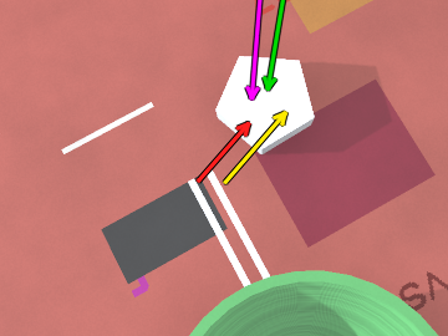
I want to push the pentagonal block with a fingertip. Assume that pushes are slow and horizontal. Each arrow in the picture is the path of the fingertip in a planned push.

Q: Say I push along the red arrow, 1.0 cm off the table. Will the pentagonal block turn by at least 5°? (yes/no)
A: no
